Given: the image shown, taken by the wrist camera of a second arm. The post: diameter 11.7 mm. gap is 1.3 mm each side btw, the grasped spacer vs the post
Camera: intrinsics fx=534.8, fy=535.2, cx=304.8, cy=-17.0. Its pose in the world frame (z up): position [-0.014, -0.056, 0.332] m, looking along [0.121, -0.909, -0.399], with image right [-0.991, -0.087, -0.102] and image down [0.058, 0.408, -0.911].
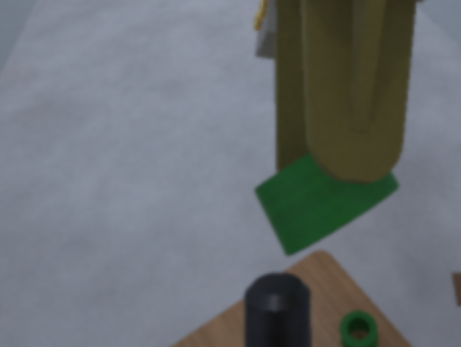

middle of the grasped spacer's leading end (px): [344, 220]
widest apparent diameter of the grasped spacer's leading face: 134 px
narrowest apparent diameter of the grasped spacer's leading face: 9 px
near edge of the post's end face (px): [276, 295]
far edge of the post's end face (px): [279, 272]
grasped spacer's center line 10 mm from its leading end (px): [316, 169]
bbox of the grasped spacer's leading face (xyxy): [286, 186, 400, 256]
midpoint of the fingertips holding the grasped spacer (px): [331, 193]
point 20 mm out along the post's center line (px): [276, 166]
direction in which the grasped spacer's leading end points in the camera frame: [0.49, 0.81, -0.32]
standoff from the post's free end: 9.6 mm
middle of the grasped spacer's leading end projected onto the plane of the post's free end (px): [345, 275]
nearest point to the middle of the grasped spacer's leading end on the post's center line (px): [277, 226]
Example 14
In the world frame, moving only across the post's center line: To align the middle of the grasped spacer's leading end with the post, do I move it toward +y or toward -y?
+y
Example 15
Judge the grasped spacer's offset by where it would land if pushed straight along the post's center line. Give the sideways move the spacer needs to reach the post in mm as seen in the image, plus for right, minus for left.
-12.0 mm
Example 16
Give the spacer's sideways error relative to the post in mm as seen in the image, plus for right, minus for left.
+12.0 mm
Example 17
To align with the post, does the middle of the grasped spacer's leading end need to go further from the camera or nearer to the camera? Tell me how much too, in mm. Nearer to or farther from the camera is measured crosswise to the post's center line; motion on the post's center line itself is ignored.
nearer, 2.8 mm
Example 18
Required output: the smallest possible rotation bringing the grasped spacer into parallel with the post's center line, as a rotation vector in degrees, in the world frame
[-12, -27, -15]
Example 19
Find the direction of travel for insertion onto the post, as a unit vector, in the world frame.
[0.04, 0.47, -0.88]
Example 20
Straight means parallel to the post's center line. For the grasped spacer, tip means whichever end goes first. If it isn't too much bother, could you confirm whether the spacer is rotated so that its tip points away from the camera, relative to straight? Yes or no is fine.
No
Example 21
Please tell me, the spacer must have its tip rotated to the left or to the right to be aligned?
To the left.
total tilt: 33.3°
